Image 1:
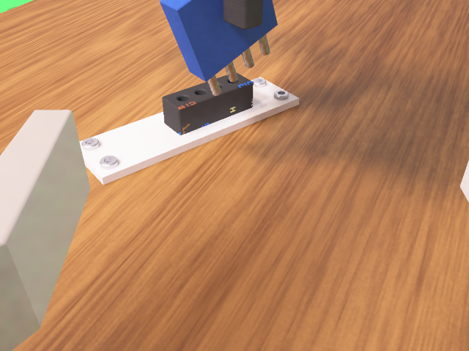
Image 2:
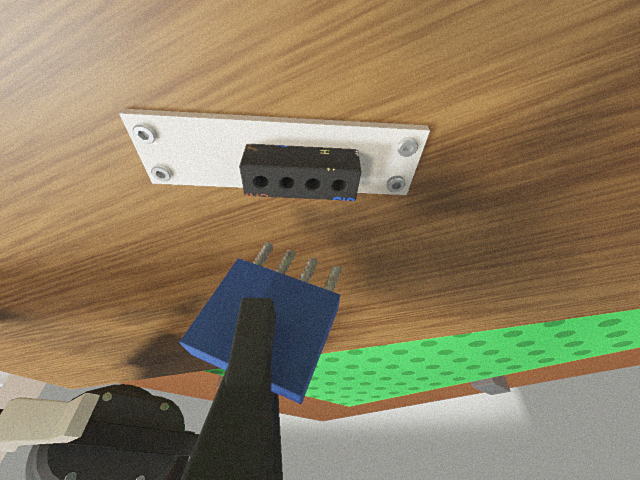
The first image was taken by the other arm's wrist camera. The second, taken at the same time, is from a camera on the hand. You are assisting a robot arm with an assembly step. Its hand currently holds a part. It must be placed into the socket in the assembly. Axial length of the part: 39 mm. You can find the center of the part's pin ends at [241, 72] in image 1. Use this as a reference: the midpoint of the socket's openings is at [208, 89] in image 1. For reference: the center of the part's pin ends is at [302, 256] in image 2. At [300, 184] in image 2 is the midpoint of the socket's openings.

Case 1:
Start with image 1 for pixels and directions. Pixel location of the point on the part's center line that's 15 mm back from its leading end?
[230, 38]
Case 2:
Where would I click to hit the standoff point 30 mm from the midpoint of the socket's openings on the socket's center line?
[206, 13]
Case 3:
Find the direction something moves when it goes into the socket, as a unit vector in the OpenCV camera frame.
[0.00, 0.80, 0.60]
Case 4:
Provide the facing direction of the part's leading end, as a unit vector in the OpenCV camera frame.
[0.25, 0.59, 0.77]
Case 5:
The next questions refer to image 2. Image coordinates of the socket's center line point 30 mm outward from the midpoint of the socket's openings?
[294, 263]
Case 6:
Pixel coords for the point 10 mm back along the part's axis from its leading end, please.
[289, 281]
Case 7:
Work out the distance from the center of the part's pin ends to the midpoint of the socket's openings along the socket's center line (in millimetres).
14
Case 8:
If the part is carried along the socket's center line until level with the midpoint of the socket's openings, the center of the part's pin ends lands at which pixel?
[304, 225]
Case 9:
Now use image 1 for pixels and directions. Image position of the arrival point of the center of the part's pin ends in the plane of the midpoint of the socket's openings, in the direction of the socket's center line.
[241, 106]
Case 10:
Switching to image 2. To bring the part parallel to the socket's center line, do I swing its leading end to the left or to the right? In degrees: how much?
20.9° left
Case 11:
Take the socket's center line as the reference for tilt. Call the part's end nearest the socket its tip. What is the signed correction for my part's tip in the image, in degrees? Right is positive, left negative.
-20.9°
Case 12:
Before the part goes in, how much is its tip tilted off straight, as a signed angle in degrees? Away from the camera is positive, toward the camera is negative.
-3.4°
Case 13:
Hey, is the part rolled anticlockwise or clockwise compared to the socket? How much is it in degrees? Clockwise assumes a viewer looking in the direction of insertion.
1.5° anticlockwise
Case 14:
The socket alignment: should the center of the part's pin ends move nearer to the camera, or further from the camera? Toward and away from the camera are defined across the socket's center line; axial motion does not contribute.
nearer
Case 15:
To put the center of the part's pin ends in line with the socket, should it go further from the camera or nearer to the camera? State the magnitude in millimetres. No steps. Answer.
18 mm nearer
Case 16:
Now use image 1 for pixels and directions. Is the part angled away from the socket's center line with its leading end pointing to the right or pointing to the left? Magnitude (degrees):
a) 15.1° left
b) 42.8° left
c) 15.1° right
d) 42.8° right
c
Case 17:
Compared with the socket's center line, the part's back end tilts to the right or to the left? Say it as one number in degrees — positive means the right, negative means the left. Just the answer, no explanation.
-15.1
